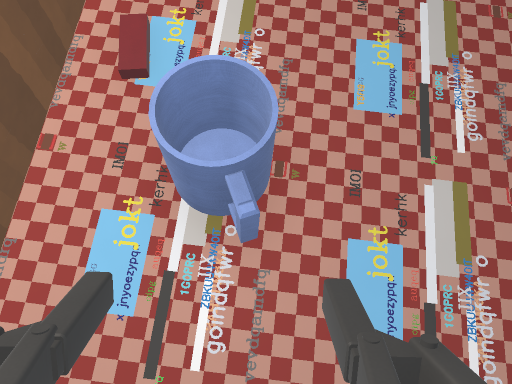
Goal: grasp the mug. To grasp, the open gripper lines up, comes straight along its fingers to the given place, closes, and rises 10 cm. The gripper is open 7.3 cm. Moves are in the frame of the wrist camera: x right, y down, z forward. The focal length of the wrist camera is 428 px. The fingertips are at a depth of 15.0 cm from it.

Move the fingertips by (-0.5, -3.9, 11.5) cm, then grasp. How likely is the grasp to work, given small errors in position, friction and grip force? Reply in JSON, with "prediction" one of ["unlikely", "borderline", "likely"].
{"prediction": "likely"}

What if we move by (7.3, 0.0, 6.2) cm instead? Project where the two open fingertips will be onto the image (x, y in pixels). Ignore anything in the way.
(302, 259) and (449, 264)

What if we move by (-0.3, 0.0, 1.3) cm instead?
(117, 280) and (309, 285)

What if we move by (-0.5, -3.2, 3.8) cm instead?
(132, 194) and (298, 199)

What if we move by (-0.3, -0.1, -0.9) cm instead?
(95, 290) and (317, 296)
